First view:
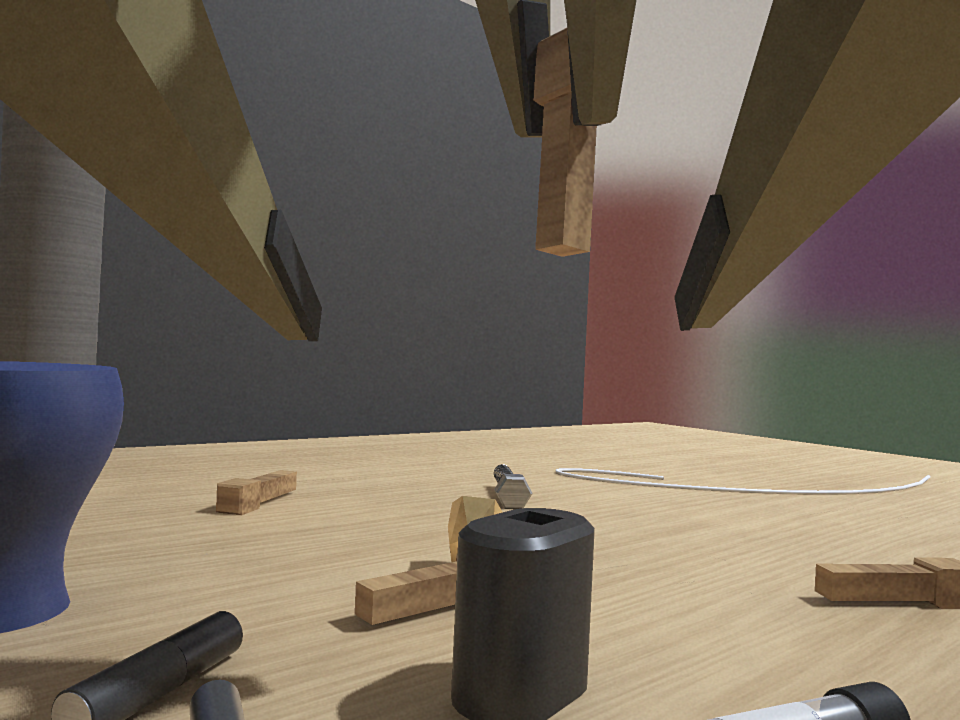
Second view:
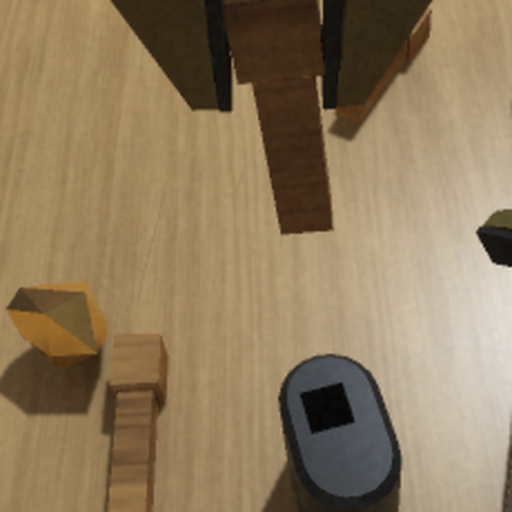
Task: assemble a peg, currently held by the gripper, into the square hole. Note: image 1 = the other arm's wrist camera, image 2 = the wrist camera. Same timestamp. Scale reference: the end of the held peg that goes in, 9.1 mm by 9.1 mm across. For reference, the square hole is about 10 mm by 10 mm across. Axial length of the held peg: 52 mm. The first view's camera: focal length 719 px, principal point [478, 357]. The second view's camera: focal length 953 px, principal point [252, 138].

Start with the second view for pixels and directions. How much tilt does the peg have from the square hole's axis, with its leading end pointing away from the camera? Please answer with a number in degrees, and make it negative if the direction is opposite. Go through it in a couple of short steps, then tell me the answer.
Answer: Leading end at [306, 212]
30 mm back along its center line: [285, 85]
If it were straight, that would be at [296, 93]
The difference has a component of 9.9 px farther from the camera
At about 4.63 px/mm, that's 9.9 / 4.63 = 2.1 mm
Its top leans asin(2.1 / 30) = 4° that way, so its leading end points closer to the camera
Final answer: -4

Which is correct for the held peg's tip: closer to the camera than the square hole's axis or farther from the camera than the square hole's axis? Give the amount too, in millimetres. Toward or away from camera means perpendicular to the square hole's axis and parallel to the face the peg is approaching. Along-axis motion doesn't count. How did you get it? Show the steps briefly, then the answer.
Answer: The second view: leading end at [306, 212], square hole at [327, 407]
The first view: leading end at [562, 250], square hole at [534, 517]
Let g be the gap along the axis, d the offset away from the second view's camera, and s the offset to the right in the second view
s ≈ -1.2 mm
In the second view it looks 33.1 mm out along the axis: 0.44 g + 0.9 d + 0.01 s = 33.1
In the first view it looks 62.1 mm out along the axis: 0.97 g + 0.16 d - 0.16 s = 62.1
Solving: g = 62.8 mm, d = 6.1 mm
Final answer: 6.1 mm farther

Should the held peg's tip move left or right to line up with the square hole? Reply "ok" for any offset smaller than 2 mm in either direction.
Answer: ok

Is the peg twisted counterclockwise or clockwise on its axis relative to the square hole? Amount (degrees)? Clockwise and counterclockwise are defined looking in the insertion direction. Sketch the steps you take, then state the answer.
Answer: Across its leading end, its midline runs from [280, 215] to [332, 210]
Matched to the square hole, that would run from [281, 219] to [331, 206]
So it's rolled about 13° clockwise
Final answer: 13 deg clockwise
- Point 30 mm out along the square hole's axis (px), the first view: [540, 388]
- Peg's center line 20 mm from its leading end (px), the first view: [567, 168]
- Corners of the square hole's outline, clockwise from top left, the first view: [504, 517], [528, 510], [564, 518], [541, 525]
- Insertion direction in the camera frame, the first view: [-0.05, 1.00, 0.01]
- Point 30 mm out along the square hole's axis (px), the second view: [322, 338]
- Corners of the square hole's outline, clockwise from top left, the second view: [299, 393], [342, 382], [355, 422], [311, 434]
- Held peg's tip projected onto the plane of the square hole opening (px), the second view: [319, 381]
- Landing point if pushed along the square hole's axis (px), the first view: [550, 513]

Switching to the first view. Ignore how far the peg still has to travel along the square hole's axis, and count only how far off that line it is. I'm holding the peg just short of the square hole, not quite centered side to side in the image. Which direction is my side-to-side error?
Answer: Rightward.

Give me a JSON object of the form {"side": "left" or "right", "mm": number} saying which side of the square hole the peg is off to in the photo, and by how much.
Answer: {"side": "right", "mm": 3.6}
